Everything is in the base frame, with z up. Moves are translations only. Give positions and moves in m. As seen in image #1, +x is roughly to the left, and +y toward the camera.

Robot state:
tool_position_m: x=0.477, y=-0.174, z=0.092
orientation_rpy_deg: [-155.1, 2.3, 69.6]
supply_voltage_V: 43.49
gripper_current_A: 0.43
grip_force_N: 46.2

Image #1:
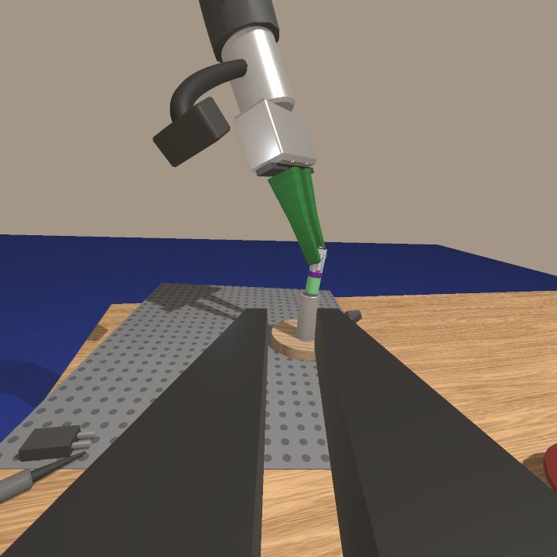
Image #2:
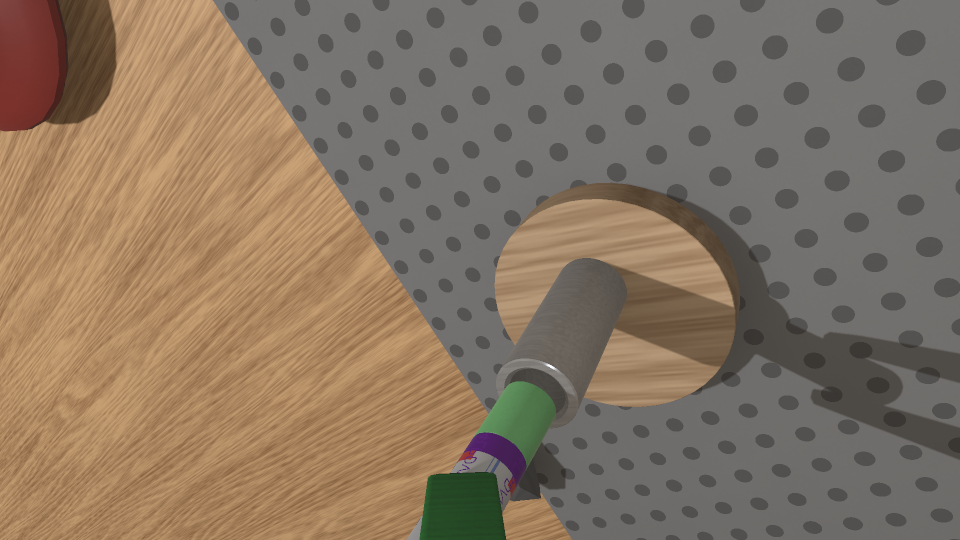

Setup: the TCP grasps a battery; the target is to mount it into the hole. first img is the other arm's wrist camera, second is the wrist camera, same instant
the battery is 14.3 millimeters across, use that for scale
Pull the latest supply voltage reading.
43.49 V

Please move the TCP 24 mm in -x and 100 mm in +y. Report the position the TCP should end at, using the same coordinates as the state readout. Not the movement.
x=0.453, y=-0.074, z=0.092
